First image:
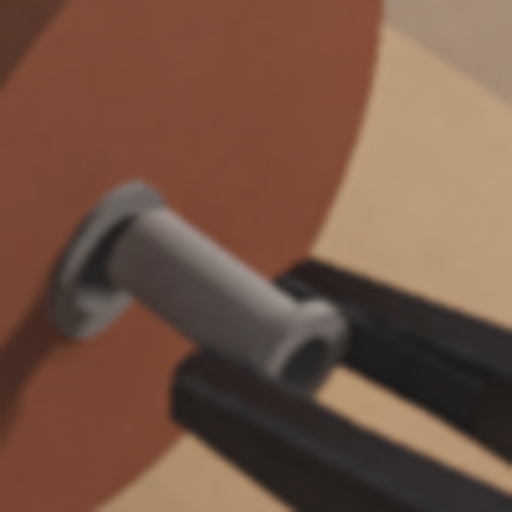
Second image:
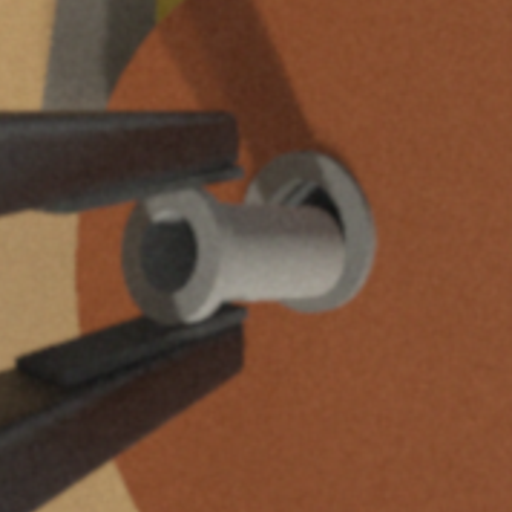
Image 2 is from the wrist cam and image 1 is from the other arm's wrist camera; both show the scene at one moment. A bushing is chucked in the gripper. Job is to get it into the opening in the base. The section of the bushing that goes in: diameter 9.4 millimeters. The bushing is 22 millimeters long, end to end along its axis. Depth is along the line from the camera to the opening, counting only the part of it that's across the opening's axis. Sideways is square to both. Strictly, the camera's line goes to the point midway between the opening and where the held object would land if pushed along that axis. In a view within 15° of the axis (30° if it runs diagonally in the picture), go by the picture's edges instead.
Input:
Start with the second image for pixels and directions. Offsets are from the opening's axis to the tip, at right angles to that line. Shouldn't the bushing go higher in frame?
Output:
Yes
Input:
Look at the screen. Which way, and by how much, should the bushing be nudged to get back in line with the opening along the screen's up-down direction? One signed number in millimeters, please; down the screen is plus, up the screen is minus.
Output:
-2 mm
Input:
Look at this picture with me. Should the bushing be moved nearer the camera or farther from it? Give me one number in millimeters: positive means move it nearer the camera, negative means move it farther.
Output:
-2 mm
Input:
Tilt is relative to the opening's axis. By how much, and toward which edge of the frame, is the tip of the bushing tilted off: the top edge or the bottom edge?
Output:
6° toward the bottom edge
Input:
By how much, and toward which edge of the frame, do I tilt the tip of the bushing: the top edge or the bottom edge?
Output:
6° toward the top edge
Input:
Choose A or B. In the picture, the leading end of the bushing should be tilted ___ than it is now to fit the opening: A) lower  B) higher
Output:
B
